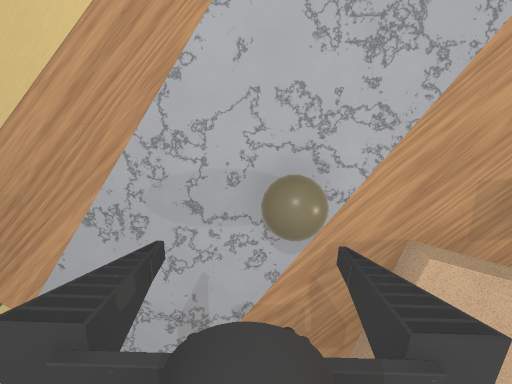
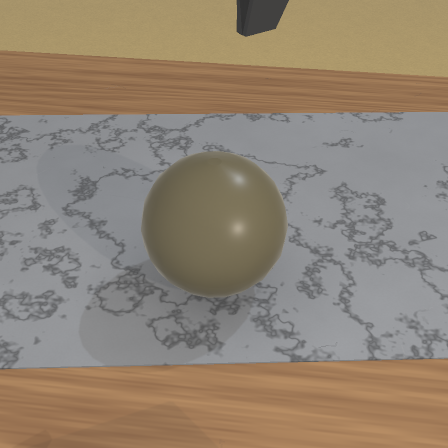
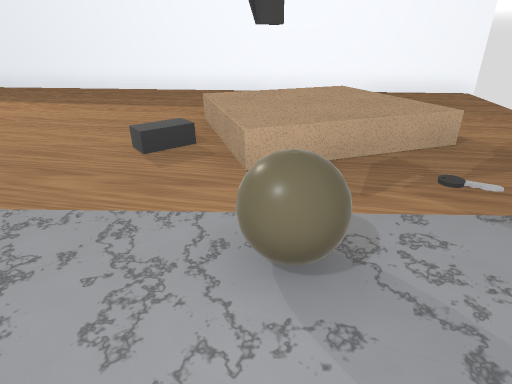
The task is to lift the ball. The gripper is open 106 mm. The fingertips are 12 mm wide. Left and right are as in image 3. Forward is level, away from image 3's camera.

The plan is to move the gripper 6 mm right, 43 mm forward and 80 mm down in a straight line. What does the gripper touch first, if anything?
Nothing
